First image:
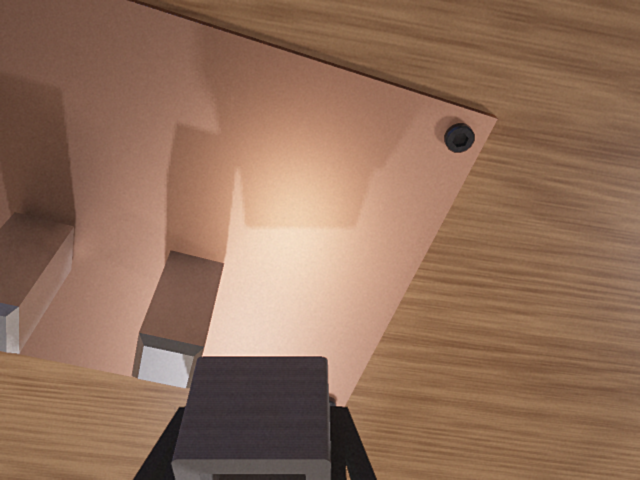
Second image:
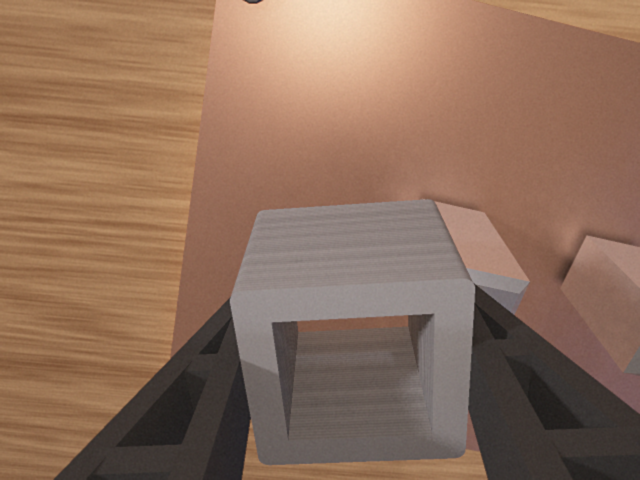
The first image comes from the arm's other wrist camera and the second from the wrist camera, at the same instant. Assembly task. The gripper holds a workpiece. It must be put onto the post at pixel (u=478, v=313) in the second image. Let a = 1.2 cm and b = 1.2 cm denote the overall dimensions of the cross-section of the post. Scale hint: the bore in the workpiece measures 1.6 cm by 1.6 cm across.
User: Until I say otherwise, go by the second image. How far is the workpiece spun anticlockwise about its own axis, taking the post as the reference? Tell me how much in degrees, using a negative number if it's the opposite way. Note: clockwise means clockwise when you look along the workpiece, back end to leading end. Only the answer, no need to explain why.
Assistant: 17

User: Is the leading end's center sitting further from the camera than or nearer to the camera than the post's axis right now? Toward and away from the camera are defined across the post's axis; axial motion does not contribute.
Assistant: Nearer

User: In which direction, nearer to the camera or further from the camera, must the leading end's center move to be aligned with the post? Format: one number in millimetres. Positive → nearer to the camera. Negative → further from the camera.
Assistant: -10.9

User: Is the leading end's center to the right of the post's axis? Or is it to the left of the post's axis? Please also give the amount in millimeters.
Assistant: 16.3 mm left

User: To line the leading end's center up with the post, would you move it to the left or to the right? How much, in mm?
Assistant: 16.3 mm right
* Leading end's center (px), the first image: [265, 398]
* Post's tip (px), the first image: [165, 367]
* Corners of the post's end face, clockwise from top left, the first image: [143, 346], [193, 356], [185, 388], [137, 378]
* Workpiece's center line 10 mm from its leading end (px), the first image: [261, 444]
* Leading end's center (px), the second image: [350, 281]
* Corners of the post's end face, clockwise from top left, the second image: [459, 280], [519, 293], [496, 343], [438, 331]
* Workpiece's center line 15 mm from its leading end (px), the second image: [354, 348]
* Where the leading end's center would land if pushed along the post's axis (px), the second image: [349, 277]
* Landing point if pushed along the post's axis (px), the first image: [266, 393]
